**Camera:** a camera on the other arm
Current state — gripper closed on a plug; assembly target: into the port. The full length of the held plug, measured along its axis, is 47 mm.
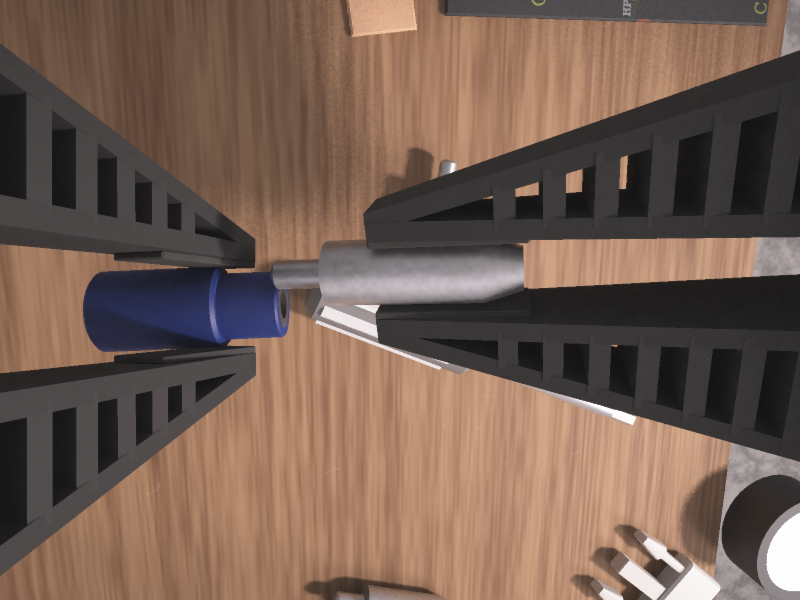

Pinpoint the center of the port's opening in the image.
[283, 304]
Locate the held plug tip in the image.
[274, 274]
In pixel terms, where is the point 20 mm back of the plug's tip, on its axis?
[375, 272]
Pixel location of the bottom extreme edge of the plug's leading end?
[274, 284]
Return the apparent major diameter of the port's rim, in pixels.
29
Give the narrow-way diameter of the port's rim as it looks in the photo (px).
6
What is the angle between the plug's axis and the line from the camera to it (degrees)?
67
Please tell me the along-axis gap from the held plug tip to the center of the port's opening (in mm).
0.5
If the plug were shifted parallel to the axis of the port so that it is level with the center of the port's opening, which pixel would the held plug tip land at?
[271, 274]
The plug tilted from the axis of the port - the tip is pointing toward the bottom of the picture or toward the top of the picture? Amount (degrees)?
1° up
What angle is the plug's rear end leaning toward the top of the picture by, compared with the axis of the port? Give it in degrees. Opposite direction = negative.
-1
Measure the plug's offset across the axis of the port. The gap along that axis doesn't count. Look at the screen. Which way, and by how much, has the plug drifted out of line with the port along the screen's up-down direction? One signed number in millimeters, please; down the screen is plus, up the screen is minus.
-5.9 mm
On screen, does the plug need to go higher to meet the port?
No
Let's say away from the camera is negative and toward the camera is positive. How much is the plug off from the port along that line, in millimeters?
+9.6 mm
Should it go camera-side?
No.
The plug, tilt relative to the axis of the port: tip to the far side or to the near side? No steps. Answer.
Far side
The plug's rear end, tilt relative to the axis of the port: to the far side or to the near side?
Near side
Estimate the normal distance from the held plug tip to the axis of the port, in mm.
11.3
